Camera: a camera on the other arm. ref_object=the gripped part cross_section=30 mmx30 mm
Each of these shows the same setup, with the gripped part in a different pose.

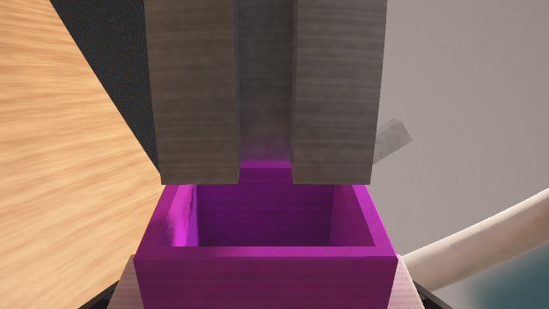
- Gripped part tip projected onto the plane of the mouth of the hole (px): [265, 194]

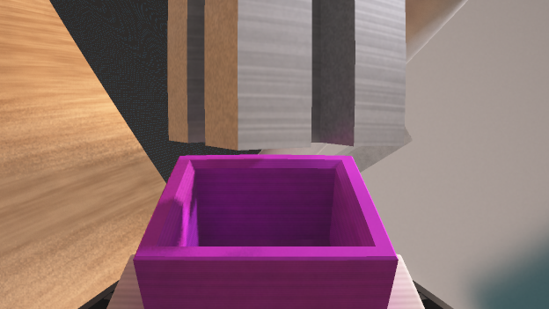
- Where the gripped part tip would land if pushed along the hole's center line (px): [277, 194]
